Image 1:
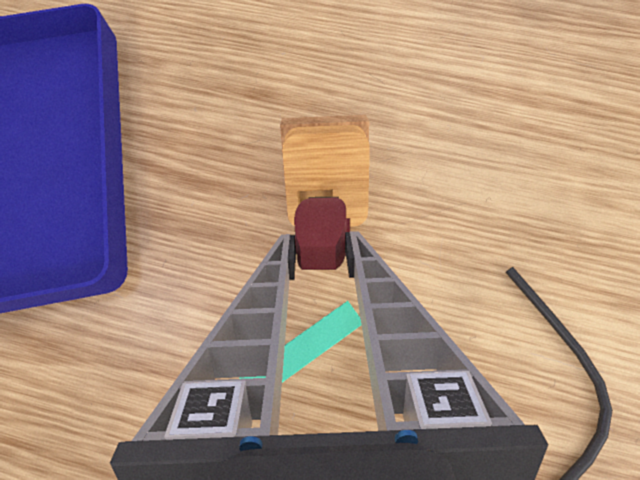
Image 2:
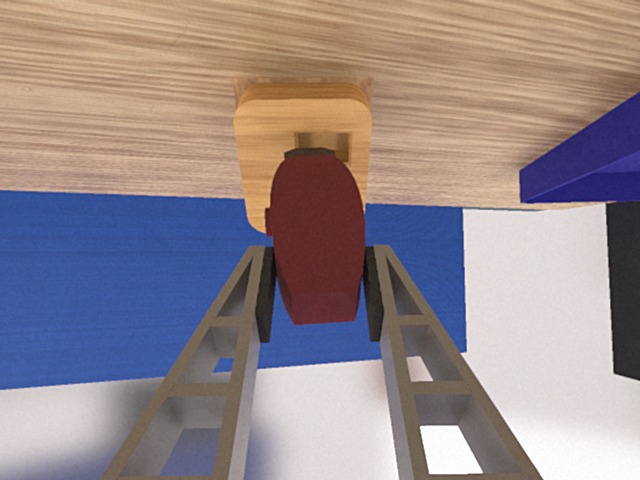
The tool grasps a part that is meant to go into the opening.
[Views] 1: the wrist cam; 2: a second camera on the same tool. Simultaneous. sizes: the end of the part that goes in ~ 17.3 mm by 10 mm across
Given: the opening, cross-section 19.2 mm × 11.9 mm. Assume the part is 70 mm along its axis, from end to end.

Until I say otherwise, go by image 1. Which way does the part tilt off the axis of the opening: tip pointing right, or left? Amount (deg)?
4° right
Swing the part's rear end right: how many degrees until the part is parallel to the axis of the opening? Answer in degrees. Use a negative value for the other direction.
4
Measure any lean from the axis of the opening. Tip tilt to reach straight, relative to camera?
3° toward the camera.
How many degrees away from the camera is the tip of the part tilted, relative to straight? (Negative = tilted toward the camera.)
3°
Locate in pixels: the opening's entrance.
[315, 200]
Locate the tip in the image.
[324, 201]
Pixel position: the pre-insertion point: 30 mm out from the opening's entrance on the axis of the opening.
[316, 223]
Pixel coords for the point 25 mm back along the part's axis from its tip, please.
[322, 217]
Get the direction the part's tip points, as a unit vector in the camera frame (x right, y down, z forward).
[0.05, -0.44, 0.89]
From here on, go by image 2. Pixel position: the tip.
[308, 154]
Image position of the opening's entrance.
[323, 149]
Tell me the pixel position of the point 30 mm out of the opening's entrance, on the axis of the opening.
[324, 194]
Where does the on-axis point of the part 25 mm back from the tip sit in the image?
[312, 195]
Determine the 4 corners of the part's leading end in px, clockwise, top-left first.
[295, 148], [321, 147], [321, 160], [295, 161]
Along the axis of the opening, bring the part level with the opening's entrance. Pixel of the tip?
[308, 150]
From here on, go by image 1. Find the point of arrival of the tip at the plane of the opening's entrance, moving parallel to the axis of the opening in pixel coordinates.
[324, 199]
